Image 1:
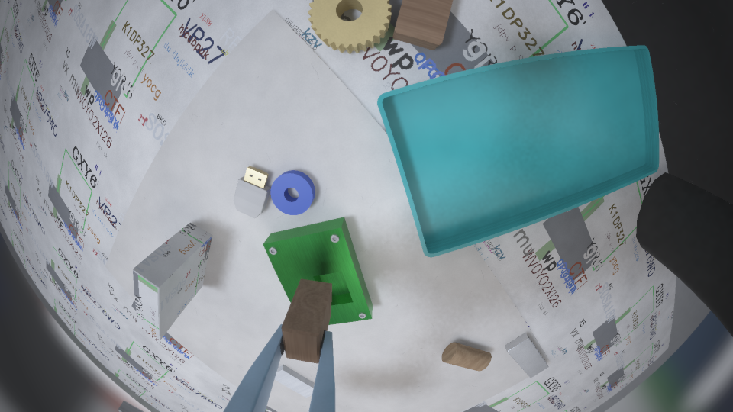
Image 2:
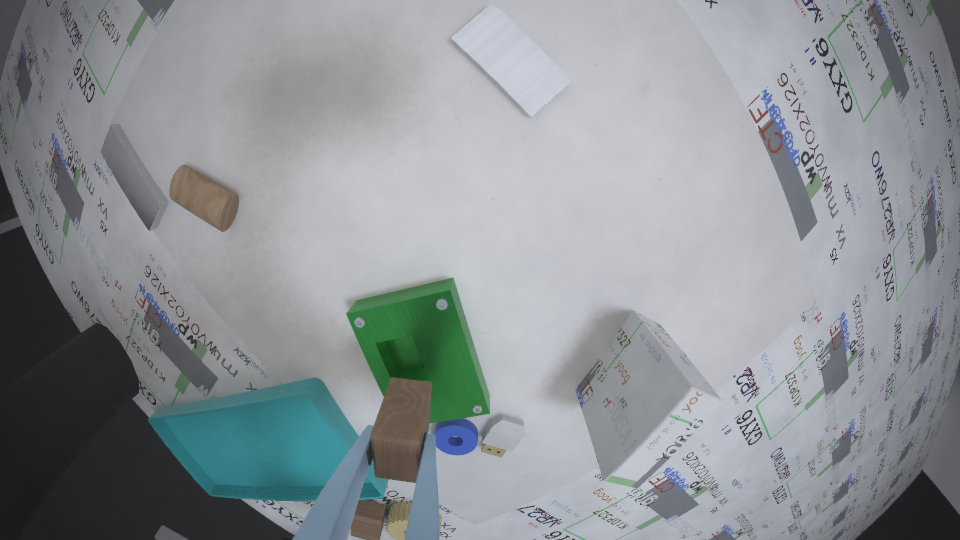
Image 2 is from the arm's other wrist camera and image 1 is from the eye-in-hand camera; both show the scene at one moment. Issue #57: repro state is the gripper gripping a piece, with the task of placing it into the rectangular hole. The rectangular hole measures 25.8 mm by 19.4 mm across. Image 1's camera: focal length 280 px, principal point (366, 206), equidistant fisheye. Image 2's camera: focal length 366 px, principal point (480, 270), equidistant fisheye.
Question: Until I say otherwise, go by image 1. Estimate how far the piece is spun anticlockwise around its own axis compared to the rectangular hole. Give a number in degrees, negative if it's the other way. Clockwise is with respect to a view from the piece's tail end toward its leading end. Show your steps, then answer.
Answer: Across its leading end, its midline runs from (303, 293) to (329, 297)
Matched to the rectangular hole, that would run from (304, 297) to (329, 294)
So it's rolled about 20° clockwise
Answer: -20

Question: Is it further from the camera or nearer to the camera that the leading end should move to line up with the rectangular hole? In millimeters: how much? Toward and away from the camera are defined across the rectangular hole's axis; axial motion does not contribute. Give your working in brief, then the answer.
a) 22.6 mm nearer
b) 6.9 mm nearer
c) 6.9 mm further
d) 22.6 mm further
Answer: Image 1: leading end at (316, 295), rectangular hole at (333, 289)
Image 2: leading end at (411, 399), rectangular hole at (402, 361)
Let g be the gap along the axis, d the offset away from image 1's camera, and s the offset to the right in image 1
s ≈ -9.0 mm
In image 1 it looks 5.7 mm out along the axis: 0.63 g + 0.77 d + 0.03 s = 5.7
In image 2 it looks 15.2 mm out along the axis: 0.59 g - 0.8 d + 0.1 s = 15.2
Solving: g = 17.9 mm, d = -6.9 mm
Answer: c

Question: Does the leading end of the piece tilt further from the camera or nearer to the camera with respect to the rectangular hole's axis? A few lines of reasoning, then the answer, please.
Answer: Leading end at (316, 295)
30 mm back along its center line: (305, 333)
If it were straight, that would be at (306, 332)
The difference has a component of 1.4 px further from the camera
At about 1.26 px/mm, that's 1.4 / 1.26 = 1.1 mm
Its tail end leans asin(1.1 / 30) = 2° that way, so its leading end points nearer to the camera
Answer: nearer

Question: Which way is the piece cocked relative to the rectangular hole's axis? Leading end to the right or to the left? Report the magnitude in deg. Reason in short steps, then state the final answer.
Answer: Leading end at (316, 295)
30 mm back along its center line: (305, 333)
If it were straight, that would be at (306, 332)
The difference has a component of 0.7 px to the left
At about 2.0 px/mm, that's 0.7 / 2.0 = 0.4 mm
Its tail end leans asin(0.4 / 30) = 1° that way, so its leading end points to the right
Answer: right, 1°
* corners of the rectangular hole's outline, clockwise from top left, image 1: (312, 276), (341, 271), (353, 302), (325, 306)
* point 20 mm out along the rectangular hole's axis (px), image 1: (328, 310)
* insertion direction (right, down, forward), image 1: [0.04, -0.36, 0.93]
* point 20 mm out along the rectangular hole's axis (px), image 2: (393, 386)
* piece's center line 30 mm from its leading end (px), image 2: (399, 444)
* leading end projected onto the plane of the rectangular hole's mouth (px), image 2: (417, 377)
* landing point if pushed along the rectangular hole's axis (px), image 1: (321, 278)

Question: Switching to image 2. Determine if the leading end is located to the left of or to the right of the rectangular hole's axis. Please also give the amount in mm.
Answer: right, 9.5 mm

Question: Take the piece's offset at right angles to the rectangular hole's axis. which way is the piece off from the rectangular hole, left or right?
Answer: right

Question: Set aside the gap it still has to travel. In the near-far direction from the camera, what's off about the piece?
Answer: It's too far from the camera.

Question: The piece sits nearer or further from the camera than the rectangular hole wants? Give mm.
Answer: Further, 6.2 mm.
